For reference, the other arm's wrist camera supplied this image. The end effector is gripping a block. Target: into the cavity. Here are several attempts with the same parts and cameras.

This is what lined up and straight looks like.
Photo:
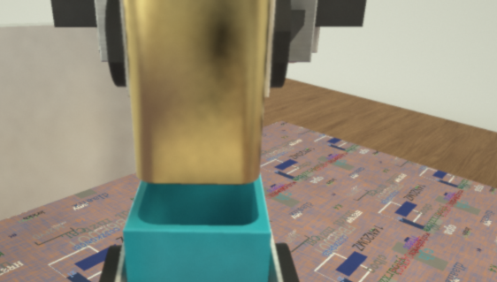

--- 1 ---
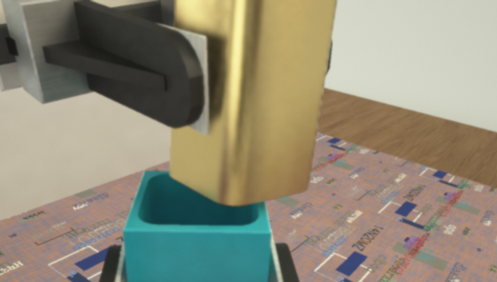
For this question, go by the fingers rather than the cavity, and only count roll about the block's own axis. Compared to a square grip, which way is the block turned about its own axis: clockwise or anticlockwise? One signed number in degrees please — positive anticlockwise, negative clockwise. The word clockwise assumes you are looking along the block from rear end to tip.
0.4
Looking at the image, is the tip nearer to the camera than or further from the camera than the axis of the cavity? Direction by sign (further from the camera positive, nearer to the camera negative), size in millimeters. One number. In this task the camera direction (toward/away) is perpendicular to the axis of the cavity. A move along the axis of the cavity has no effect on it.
2.0
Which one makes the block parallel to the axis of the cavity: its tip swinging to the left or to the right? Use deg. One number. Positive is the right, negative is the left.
3.1
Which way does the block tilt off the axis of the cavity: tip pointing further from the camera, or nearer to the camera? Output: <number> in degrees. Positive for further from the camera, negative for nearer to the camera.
-5.9
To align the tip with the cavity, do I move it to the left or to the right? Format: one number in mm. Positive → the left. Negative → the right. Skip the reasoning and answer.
8.5
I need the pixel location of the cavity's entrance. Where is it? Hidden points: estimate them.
(199, 196)

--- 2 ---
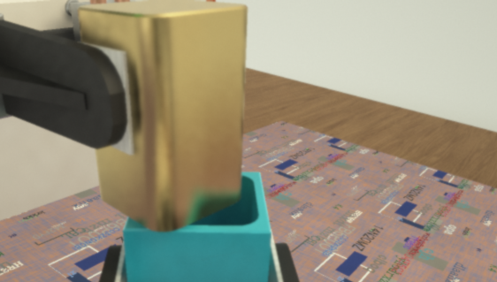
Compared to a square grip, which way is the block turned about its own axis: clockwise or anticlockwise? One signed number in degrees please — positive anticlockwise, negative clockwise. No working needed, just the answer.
0.0
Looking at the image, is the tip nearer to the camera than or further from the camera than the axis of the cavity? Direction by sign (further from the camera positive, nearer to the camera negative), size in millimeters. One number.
-0.4
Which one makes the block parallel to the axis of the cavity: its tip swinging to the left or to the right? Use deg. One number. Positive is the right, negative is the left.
-0.3
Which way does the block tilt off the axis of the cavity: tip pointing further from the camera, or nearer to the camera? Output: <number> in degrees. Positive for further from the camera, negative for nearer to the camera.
0.0
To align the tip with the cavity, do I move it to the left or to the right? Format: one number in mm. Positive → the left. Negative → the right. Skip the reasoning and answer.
-6.5
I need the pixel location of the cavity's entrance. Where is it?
(199, 196)

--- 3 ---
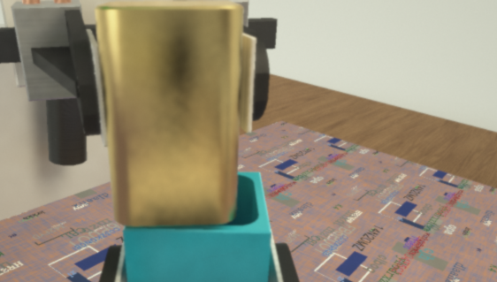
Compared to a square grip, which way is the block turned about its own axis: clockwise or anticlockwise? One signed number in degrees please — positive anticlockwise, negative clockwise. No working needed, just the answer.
-12.2
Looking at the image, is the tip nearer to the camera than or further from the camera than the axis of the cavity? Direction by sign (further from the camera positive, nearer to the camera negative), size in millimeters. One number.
-2.9
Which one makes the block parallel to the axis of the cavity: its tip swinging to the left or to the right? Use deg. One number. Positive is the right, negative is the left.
0.2
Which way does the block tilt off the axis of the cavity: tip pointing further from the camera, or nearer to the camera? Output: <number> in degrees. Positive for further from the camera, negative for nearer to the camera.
-2.3
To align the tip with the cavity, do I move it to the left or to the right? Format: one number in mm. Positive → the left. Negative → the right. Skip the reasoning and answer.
-5.4
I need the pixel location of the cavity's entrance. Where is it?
(199, 196)
